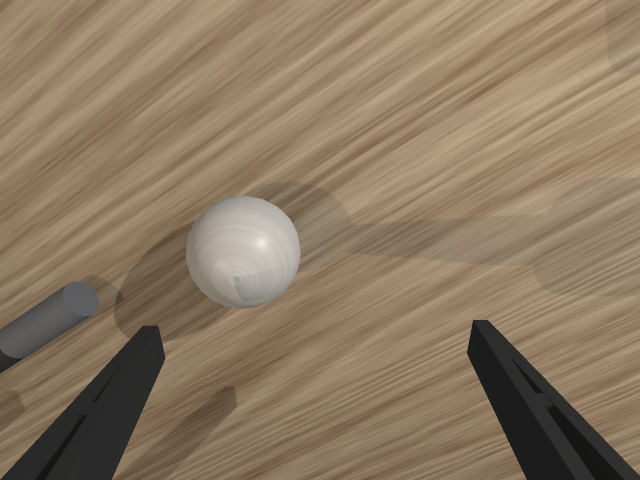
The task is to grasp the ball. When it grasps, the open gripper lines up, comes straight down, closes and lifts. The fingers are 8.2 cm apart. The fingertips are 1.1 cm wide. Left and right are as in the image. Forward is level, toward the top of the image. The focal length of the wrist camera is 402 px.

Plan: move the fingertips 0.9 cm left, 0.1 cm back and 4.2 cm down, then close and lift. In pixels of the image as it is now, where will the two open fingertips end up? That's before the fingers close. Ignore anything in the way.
(176, 268) and (402, 265)

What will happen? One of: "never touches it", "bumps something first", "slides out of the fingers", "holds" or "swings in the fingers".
holds

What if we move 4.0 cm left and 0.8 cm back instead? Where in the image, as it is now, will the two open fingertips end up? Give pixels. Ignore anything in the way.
(17, 367) and (318, 362)

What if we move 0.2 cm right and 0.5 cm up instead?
(161, 355) and (482, 349)

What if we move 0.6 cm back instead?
(165, 359) and (466, 354)

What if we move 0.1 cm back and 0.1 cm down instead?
(163, 341) and (468, 336)

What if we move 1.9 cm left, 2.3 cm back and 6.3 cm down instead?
(176, 289) and (366, 286)

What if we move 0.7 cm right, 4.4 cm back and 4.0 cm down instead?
(231, 363) and (434, 360)
